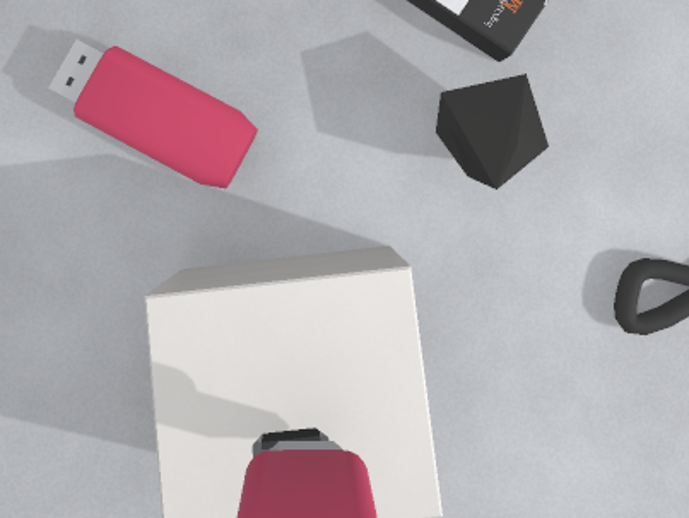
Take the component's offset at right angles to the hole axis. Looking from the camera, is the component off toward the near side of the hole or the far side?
Near side
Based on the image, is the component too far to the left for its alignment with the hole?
No
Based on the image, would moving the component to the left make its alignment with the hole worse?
No
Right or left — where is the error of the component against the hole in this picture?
Right
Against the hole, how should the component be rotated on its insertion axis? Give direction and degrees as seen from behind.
Anticlockwise 6°
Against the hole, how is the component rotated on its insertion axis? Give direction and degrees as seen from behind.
Clockwise 6°
